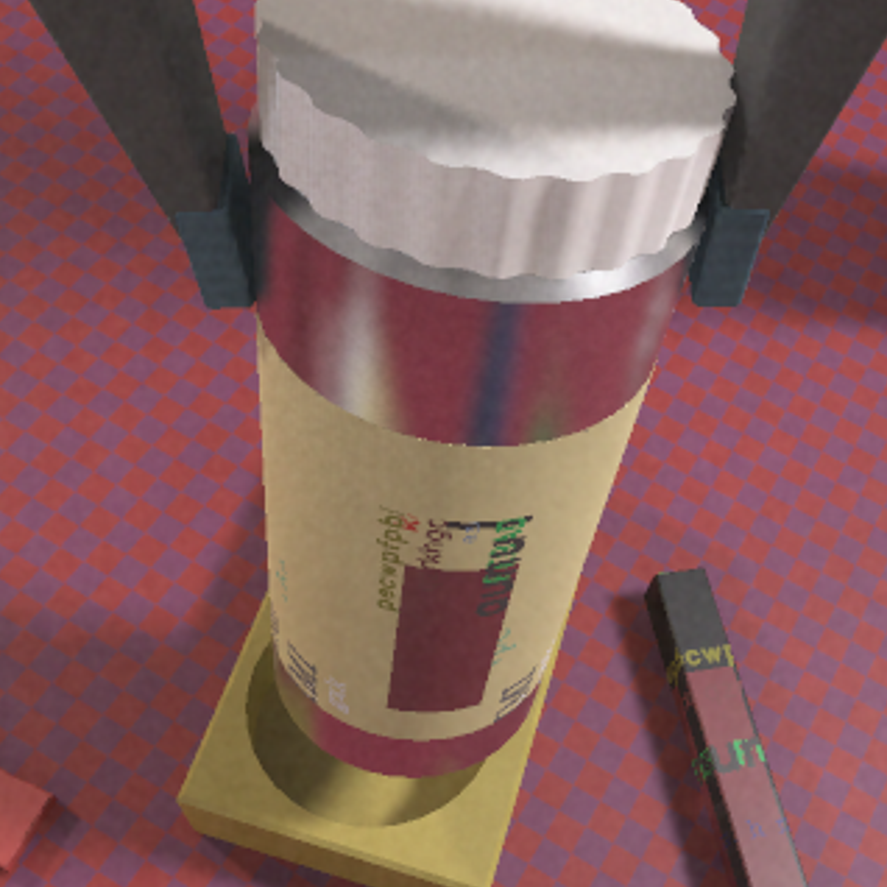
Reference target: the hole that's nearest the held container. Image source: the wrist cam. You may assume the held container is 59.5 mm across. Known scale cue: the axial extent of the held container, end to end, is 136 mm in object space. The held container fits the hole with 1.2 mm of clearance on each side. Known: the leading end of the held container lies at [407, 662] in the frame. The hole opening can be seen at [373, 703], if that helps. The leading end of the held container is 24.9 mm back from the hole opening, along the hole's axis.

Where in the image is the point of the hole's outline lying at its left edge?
[246, 698]

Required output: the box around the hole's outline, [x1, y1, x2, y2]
[245, 592, 497, 826]

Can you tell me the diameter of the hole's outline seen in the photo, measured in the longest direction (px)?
252 px

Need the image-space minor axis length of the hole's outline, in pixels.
233 px

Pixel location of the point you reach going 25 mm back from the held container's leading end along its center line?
[417, 597]

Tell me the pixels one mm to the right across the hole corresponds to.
4.1

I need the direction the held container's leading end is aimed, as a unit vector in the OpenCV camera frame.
[-0.14, 0.55, 0.82]

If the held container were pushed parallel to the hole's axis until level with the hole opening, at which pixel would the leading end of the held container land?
[404, 702]

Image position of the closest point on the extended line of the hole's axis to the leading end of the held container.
[374, 664]

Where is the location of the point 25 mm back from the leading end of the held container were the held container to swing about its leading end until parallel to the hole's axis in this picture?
[411, 614]

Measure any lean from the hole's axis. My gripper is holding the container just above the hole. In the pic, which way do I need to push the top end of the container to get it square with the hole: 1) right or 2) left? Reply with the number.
2

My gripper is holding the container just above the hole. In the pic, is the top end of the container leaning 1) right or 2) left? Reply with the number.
1

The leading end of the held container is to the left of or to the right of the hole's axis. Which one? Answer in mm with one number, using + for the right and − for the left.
7.5

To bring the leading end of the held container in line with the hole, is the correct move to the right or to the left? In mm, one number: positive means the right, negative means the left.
-7.5

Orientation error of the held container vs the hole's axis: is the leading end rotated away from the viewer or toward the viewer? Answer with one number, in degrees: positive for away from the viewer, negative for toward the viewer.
-10

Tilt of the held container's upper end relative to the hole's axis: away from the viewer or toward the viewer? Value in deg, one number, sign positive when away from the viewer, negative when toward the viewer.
10

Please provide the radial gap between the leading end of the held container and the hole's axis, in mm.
7.5 mm
